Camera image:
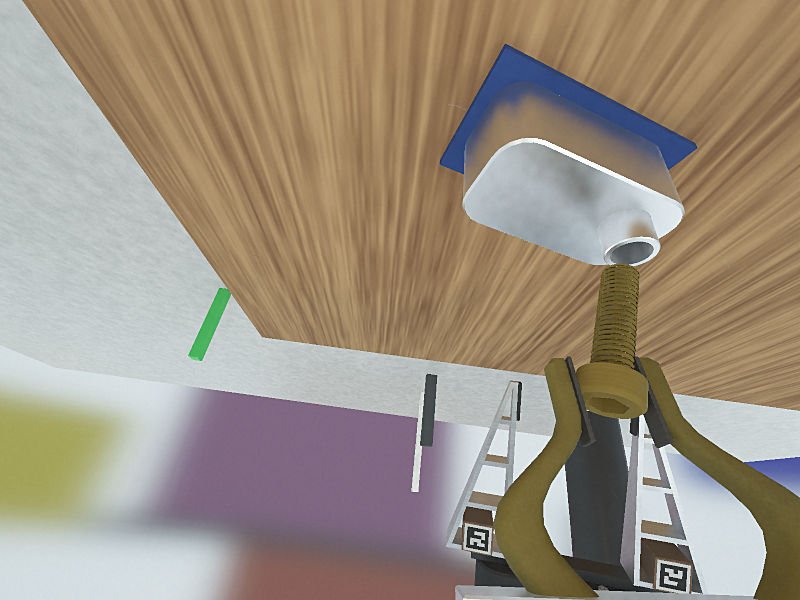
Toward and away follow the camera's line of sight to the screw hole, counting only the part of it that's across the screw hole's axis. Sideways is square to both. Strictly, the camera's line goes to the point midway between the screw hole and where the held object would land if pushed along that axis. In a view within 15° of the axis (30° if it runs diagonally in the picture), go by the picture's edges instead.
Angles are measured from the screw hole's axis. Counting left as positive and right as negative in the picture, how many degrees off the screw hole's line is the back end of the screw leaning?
11.7°
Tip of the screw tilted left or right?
Right
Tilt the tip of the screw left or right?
Left
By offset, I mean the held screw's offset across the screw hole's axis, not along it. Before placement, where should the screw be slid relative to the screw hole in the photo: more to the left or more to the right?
It should be slid more to the right.
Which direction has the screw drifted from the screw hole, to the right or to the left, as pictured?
It has drifted to the left.
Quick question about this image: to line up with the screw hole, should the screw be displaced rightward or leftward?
It should be displaced rightward.
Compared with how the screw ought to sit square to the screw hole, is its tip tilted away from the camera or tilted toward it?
Away from the camera
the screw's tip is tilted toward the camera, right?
no
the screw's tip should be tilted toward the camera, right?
yes
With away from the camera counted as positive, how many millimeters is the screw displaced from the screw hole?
2.4 mm
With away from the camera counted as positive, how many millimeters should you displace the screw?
-2.4 mm
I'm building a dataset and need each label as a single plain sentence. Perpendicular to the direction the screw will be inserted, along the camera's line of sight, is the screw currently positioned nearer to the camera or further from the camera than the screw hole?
It is positioned further from the camera.
